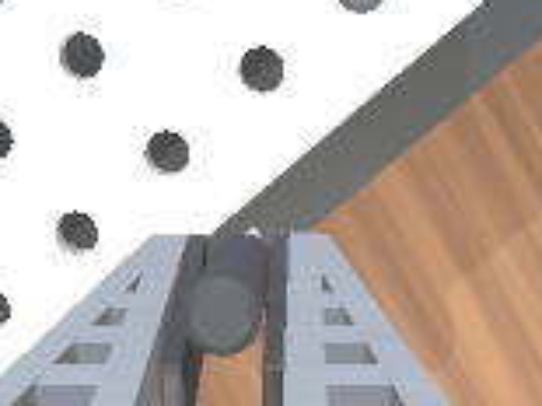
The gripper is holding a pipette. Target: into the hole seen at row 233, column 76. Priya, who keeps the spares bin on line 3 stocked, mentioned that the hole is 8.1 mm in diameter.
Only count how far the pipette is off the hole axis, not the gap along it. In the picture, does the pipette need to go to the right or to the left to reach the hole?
It needs to go to the left.
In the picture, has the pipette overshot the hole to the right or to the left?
It has overshot to the right.
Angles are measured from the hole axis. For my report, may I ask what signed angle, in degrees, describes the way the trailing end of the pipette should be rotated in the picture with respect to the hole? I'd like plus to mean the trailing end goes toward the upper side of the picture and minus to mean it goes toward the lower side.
-6°
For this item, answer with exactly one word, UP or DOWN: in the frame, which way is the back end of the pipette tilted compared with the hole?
UP
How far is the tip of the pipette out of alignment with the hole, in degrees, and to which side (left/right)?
3 degrees, left
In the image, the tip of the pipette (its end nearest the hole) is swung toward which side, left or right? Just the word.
left
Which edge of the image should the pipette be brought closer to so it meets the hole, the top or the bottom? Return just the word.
bottom
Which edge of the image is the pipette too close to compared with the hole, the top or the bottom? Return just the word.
top
